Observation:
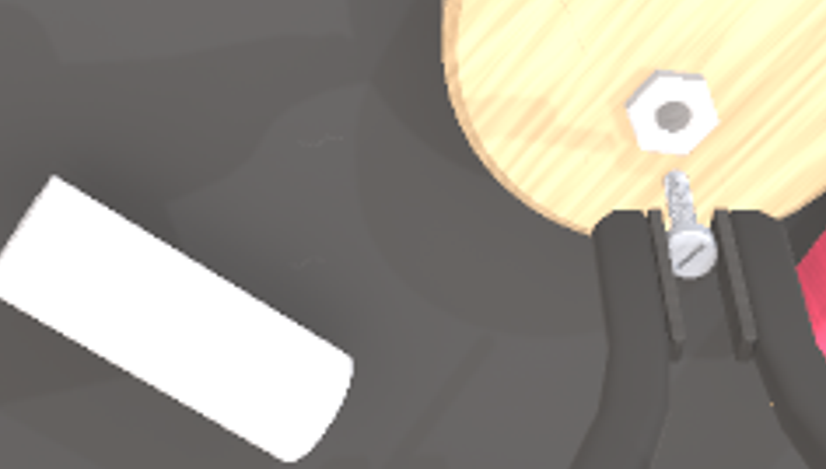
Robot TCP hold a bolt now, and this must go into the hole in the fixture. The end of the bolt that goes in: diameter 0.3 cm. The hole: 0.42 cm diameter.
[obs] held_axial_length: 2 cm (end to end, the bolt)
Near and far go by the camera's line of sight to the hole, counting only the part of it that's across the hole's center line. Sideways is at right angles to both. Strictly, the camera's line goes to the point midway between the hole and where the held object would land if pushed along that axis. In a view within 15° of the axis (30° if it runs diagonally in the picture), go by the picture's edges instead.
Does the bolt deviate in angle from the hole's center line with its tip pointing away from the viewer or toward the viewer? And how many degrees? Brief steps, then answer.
If it were straight, the bolt would be seen about 30° from end-on
It's seen about 25° from end-on
Its tail end leans 30 - 25 = 5° toward the viewer, so its tip points away from the viewer
Final answer: 5° away
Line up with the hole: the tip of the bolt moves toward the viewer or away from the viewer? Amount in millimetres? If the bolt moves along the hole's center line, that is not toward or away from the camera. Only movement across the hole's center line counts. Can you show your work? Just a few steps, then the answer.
Tip at (675, 180), hole at (673, 118)
Gap along the axis ≈ 5.5 mm
Pushed straight in, it lands at (668, 159)
Its miss has a component of 37.3 px away from the viewer
Scale that way ≈ 7.24 px/mm
Offset = 37.3 / 7.24 = 5.2 mm
Final answer: 5.2 mm toward
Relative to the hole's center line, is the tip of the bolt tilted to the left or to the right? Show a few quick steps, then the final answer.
Tip at (675, 180)
10 mm back along its center line: (682, 216)
If it were straight, that would be at (688, 222)
The difference has a component of 4.0 px to the left
At about 9.07 px/mm, that's 4.0 / 9.07 = 0.4 mm
Its tail end leans asin(0.4 / 10) = 2° that way, so its tip points to the right
Final answer: right
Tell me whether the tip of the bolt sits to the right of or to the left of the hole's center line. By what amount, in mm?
2.0 mm left
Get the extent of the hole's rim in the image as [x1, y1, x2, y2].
[656, 102, 691, 134]
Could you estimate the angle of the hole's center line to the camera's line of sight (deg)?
27
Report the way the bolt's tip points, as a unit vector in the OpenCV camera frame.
[0.11, -0.44, 0.89]
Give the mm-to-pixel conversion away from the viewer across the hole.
7.4
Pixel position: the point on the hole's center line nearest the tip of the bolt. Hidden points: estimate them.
(680, 138)
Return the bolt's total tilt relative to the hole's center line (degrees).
6
